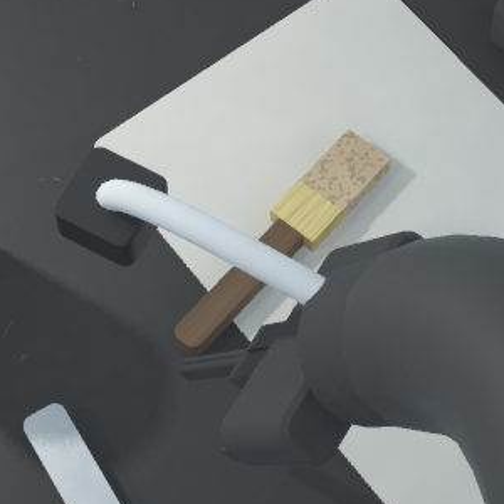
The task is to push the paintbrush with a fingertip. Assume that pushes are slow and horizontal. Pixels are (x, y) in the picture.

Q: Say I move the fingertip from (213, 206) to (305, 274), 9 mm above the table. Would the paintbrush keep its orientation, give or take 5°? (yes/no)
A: no
